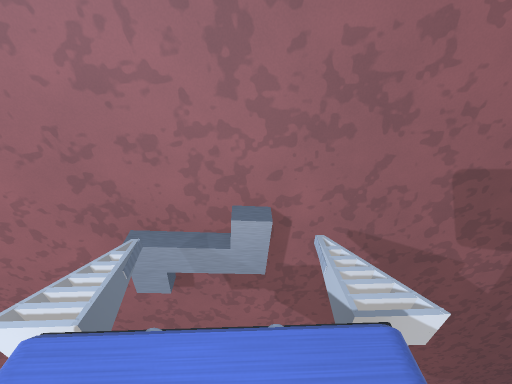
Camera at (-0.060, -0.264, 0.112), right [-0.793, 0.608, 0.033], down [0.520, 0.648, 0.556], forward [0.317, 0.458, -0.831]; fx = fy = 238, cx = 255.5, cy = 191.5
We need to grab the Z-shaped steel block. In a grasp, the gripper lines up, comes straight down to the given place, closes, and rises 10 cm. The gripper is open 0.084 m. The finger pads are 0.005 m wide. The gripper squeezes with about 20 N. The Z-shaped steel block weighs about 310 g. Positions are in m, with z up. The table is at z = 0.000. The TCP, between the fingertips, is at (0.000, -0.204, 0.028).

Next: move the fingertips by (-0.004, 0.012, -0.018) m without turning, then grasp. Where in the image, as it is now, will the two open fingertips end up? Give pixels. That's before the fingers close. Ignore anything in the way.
(175, 228) and (323, 225)

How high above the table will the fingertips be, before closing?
0.011 m

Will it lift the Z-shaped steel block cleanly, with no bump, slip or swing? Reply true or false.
true

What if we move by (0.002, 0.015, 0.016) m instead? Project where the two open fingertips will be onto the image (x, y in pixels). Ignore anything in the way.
(153, 288) and (335, 283)

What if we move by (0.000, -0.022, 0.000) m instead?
(101, 215) and (290, 212)

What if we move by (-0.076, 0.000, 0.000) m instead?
(269, 152) and (482, 150)

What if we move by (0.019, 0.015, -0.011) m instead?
(149, 257) and (295, 254)

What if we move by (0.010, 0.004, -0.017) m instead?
(147, 231) and (295, 228)

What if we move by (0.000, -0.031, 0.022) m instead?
(43, 238) and (285, 233)

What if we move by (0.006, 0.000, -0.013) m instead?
(142, 230) and (299, 227)
